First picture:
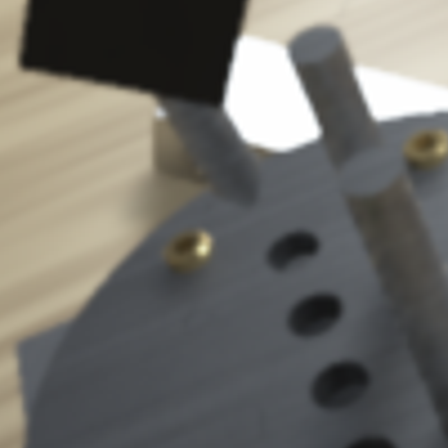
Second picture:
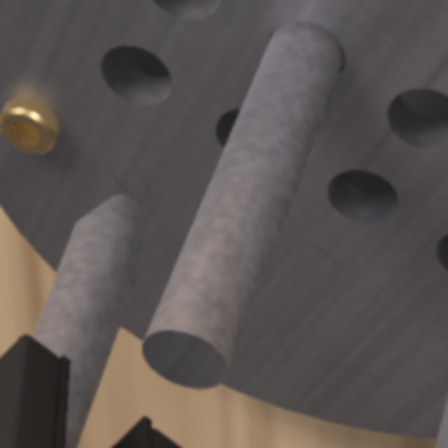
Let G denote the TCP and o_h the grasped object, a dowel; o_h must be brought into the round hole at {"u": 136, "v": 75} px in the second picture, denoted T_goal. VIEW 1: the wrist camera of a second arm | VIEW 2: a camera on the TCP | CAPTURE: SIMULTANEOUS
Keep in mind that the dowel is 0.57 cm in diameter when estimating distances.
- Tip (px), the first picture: [250, 199]
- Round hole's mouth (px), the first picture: [292, 251]
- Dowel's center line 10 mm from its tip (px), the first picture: [209, 133]
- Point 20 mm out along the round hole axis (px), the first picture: [227, 108]
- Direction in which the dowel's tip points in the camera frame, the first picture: [0.41, 0.76, 0.50]
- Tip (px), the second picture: [123, 204]
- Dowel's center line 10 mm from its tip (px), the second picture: [84, 310]
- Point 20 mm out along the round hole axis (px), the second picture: [47, 257]
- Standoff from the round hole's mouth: 11.0 mm
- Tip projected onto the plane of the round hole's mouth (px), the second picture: [168, 108]
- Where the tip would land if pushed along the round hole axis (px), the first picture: [286, 277]

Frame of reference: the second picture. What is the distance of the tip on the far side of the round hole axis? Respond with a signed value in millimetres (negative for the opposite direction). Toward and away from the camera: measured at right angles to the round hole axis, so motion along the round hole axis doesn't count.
1.7

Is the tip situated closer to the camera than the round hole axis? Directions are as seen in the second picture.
No

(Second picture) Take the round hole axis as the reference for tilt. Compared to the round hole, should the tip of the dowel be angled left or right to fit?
Right.

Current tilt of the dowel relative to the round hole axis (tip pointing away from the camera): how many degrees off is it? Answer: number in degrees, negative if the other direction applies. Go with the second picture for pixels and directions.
-5

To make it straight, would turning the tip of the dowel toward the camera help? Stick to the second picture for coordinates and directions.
No

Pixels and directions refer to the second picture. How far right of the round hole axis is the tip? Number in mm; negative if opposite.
3.4

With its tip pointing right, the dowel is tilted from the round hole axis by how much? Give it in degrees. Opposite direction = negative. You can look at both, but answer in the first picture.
5

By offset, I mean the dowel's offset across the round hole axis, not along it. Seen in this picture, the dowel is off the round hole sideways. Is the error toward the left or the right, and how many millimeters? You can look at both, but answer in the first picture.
Toward the left, 1.8 mm

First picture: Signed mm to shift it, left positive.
-1.8 mm
